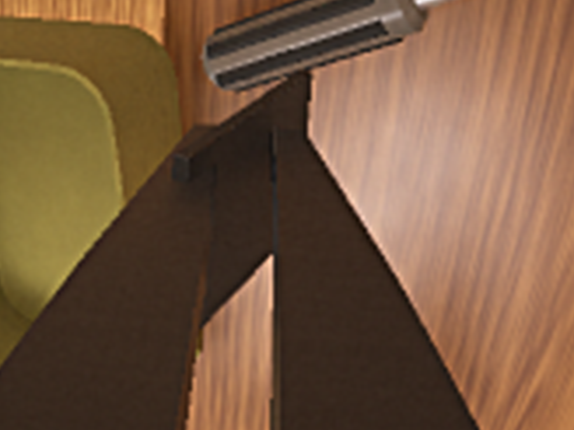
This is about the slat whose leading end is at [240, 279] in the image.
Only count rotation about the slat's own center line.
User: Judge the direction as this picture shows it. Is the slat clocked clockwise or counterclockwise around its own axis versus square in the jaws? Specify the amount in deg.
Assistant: Clockwise, 24°
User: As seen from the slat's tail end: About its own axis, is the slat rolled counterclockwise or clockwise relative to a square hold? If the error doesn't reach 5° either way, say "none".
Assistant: Clockwise
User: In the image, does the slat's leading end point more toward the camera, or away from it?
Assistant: Away
